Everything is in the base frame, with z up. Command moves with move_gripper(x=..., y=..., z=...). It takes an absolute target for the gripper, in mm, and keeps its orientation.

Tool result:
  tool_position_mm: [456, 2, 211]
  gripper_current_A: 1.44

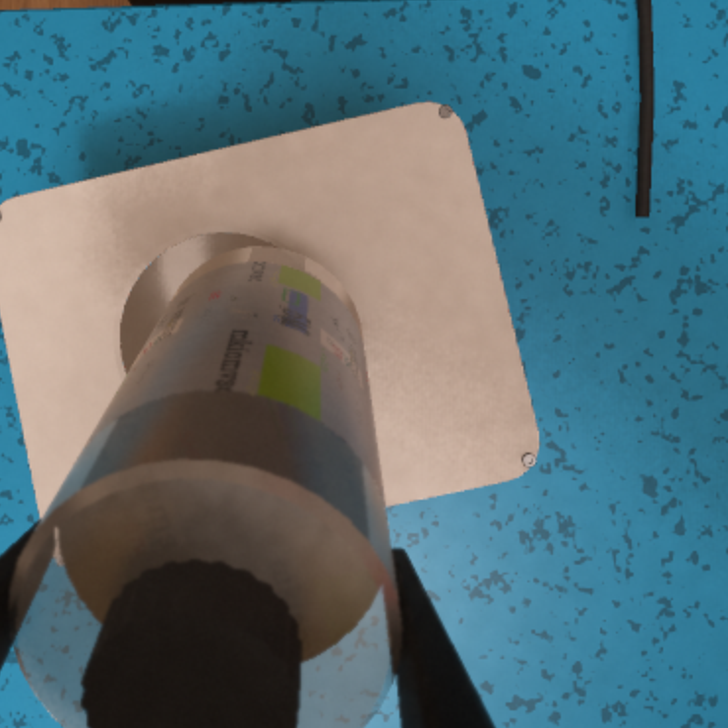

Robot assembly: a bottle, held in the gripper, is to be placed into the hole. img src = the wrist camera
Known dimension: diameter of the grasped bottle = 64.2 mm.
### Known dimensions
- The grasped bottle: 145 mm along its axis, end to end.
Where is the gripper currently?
[456, 2, 211]
